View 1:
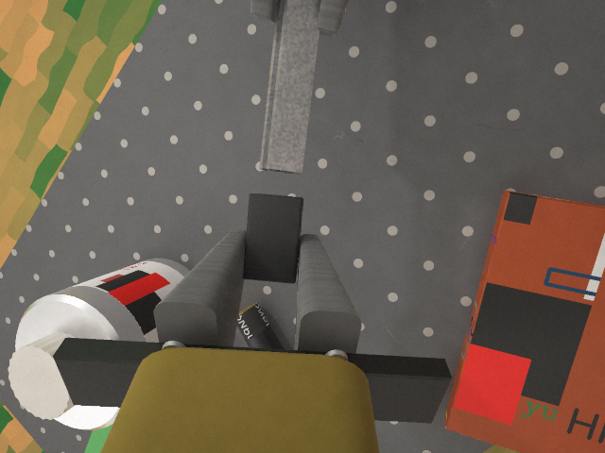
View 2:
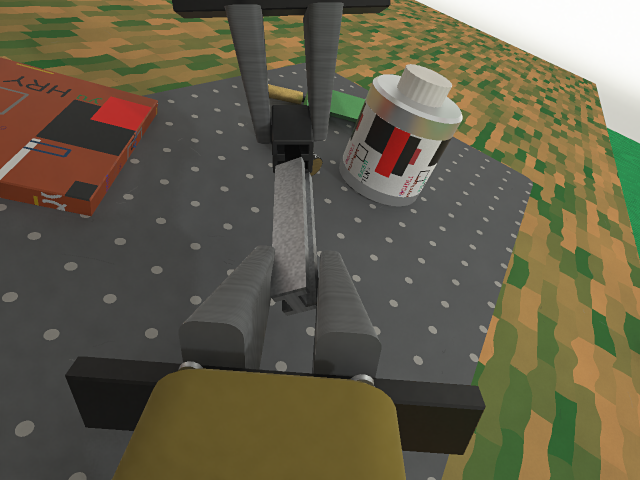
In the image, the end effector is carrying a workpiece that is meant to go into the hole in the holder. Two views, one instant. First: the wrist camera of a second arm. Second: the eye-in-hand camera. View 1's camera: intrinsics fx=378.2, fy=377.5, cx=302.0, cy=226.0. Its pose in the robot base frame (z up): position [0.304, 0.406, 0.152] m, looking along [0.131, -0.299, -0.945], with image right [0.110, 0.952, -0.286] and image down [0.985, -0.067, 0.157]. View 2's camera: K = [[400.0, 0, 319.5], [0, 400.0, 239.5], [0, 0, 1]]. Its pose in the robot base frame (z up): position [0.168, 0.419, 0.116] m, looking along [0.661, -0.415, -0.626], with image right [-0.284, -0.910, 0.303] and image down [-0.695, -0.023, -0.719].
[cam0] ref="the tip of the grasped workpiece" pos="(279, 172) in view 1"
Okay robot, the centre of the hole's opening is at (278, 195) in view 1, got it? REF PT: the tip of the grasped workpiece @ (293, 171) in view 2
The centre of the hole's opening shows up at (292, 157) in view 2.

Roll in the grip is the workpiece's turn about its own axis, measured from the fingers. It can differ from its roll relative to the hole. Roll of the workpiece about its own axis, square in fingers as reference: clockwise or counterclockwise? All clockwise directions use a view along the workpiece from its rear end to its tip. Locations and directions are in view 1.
Counterclockwise

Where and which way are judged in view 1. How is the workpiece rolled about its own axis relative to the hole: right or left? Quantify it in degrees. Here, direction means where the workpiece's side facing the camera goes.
Right, 24 deg

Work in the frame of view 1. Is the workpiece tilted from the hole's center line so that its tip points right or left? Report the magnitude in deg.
Left, 2 deg

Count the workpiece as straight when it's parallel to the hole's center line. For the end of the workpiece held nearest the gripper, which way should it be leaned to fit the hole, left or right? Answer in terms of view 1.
left

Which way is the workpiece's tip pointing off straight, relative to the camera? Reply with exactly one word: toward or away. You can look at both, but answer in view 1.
away

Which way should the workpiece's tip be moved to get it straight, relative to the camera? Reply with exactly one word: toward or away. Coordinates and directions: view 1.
toward
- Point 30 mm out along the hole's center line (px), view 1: (285, 106)
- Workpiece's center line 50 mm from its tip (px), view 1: (297, 19)
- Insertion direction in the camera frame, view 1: [-0.09, 0.99, 0.09]
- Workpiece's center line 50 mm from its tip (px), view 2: (295, 262)
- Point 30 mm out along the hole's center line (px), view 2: (296, 206)
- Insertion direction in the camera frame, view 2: [-0.09, -0.75, 0.66]
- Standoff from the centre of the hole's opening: 8.0 mm
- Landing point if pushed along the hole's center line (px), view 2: (293, 159)
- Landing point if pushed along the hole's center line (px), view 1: (278, 195)

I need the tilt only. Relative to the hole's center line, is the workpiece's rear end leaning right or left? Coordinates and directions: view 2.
Left

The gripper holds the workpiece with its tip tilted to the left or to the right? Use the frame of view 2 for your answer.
The tip is tilted to the right.
